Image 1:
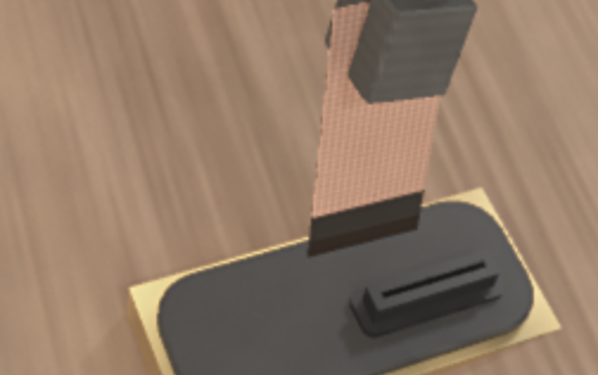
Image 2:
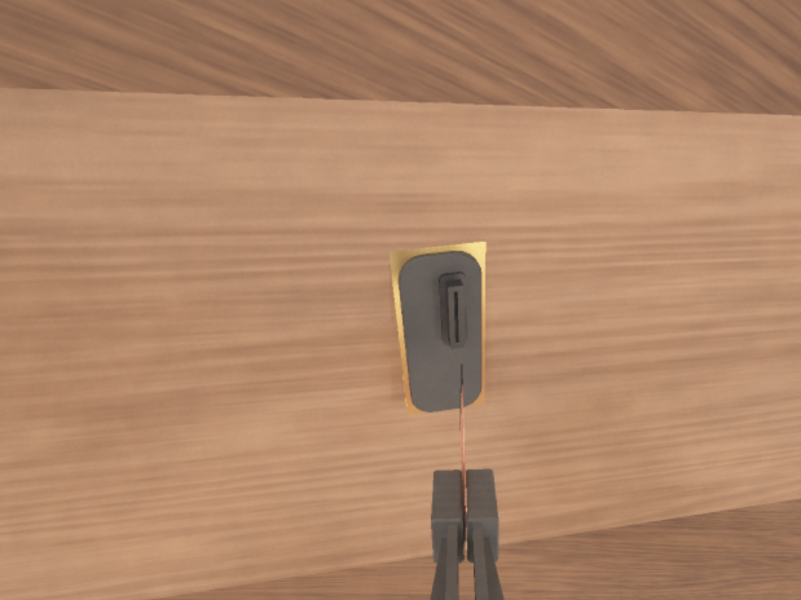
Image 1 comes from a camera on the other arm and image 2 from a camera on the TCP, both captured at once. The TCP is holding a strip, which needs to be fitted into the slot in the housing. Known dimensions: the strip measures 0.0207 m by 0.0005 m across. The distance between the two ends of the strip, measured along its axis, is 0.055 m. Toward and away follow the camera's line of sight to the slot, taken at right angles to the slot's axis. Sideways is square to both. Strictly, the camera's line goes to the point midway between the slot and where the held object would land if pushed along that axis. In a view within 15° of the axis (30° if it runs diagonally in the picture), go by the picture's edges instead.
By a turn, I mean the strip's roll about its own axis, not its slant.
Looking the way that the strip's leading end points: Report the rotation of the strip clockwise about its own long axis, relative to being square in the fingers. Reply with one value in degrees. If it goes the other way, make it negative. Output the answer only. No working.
2
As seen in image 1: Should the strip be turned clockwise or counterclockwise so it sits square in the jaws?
counterclockwise
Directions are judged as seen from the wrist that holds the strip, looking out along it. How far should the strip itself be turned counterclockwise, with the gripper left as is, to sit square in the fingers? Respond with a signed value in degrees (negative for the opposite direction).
2
